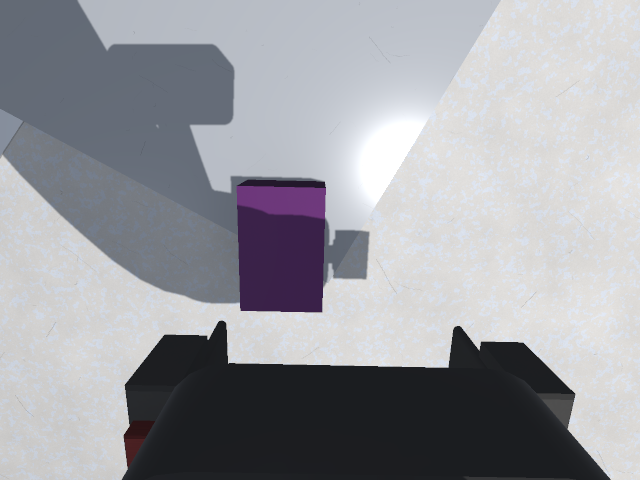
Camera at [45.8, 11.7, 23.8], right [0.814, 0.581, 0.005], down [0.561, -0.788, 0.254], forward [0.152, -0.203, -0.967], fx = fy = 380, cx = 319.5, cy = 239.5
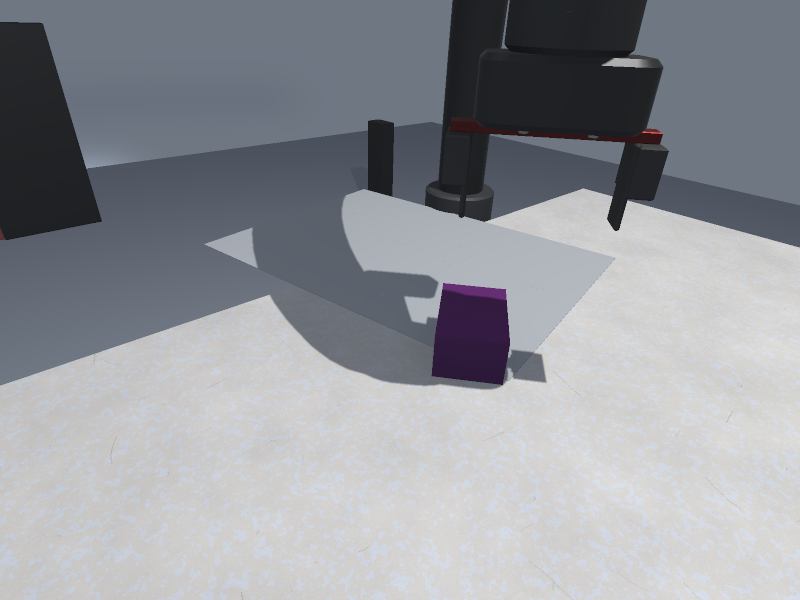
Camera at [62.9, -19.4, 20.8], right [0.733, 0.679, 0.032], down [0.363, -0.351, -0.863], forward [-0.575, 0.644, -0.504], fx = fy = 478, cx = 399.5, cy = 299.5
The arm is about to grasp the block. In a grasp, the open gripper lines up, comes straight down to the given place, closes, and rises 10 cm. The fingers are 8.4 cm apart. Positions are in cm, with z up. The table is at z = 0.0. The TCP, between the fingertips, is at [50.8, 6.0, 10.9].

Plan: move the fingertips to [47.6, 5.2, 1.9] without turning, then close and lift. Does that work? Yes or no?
Yes
